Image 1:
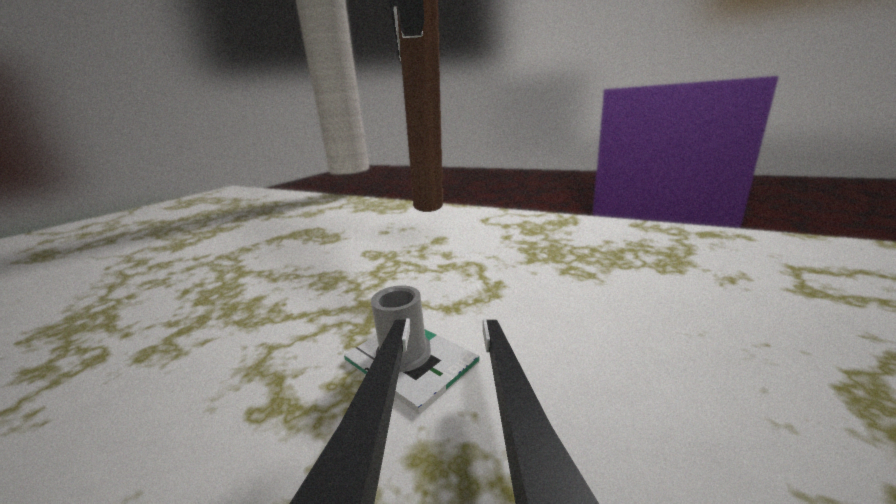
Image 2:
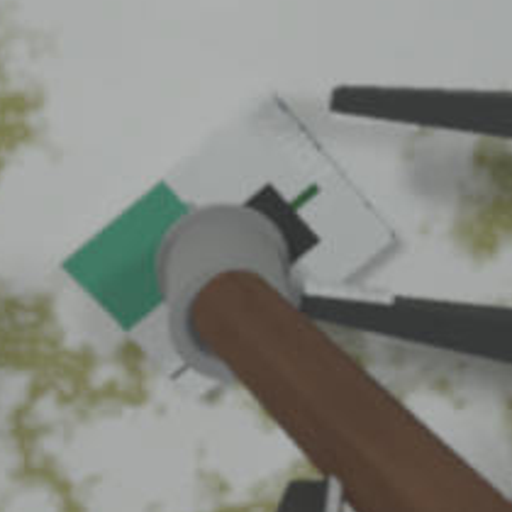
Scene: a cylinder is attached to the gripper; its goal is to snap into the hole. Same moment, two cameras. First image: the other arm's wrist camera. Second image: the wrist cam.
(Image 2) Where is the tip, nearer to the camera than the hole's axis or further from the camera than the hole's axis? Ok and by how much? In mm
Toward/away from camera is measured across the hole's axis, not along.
nearer, 19 mm
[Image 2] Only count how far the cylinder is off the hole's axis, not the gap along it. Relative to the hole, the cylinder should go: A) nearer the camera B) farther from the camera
B
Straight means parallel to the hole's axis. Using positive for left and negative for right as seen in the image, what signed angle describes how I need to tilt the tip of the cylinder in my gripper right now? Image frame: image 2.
-15°
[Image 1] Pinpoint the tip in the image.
(428, 204)
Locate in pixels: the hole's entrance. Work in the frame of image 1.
(395, 297)
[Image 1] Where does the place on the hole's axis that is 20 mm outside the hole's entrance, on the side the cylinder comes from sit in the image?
(389, 257)
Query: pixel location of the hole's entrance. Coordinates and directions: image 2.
(232, 324)
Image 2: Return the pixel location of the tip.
(234, 309)
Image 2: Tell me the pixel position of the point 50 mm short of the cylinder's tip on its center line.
(368, 445)
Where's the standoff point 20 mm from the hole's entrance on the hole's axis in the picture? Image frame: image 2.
(239, 368)
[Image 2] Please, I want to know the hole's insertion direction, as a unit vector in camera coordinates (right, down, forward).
[-0.20, -0.31, 0.93]
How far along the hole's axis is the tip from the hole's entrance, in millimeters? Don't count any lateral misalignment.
42 mm
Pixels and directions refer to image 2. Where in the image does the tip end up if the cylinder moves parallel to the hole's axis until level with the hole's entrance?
(220, 224)
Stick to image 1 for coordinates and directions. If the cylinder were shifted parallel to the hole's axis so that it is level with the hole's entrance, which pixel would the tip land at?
(436, 289)
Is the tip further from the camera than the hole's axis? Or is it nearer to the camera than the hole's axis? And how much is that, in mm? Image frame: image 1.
further, 2 mm
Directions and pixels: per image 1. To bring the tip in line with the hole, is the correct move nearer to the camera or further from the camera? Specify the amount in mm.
nearer, 2 mm
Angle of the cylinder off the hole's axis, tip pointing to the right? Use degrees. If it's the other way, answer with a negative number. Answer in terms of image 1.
-1
